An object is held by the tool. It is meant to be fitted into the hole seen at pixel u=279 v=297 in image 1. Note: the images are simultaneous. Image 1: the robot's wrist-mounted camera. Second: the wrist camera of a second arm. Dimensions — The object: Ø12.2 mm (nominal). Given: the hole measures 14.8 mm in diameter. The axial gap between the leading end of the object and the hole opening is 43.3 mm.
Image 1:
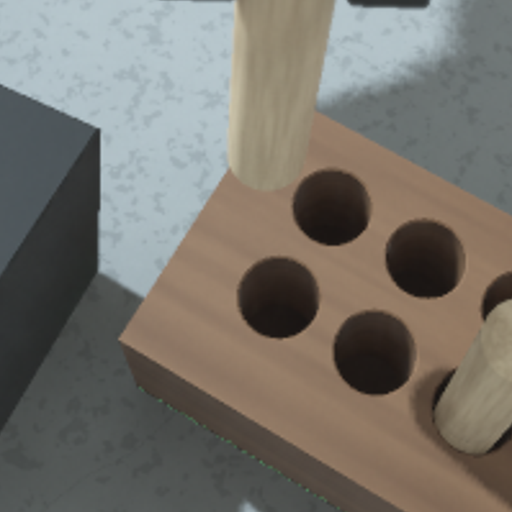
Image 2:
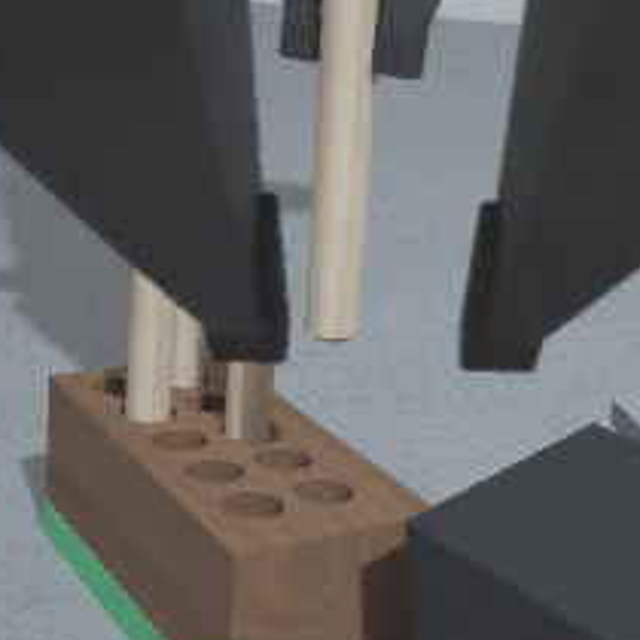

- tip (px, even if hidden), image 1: (266, 157)
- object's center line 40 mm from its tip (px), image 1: (279, 43)
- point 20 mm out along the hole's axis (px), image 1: (280, 265)
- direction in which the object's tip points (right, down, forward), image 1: [-0.08, 0.50, 0.86]
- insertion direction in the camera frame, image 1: [-0.03, 0.49, 0.87]
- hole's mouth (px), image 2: (323, 489)
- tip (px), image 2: (331, 336)
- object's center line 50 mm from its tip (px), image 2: (344, 114)
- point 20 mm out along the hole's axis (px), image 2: (331, 414)
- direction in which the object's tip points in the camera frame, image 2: [-0.07, 0.95, 0.30]
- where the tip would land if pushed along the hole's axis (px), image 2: (312, 508)
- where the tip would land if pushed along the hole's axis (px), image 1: (265, 241)
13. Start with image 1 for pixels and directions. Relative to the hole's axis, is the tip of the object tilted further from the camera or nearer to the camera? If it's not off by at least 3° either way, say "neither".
neither
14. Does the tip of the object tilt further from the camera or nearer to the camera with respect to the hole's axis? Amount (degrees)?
nearer, 1°
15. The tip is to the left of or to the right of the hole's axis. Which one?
left
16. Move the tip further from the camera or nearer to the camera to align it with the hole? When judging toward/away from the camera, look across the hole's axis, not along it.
nearer
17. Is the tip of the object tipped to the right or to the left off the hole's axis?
left
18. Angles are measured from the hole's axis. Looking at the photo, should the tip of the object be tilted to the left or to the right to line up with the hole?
To the right.
